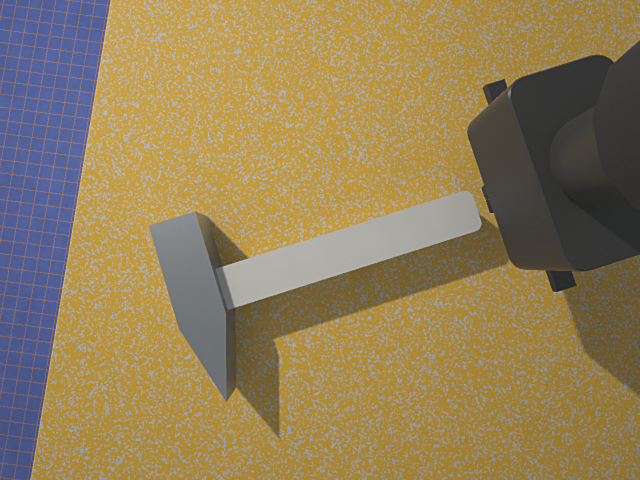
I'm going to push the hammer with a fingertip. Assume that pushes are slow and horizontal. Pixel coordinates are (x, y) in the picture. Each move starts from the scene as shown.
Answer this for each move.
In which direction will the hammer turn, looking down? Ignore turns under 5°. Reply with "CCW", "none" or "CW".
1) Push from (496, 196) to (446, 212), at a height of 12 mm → none
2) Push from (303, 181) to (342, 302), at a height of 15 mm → CW
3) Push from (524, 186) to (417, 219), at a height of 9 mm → none
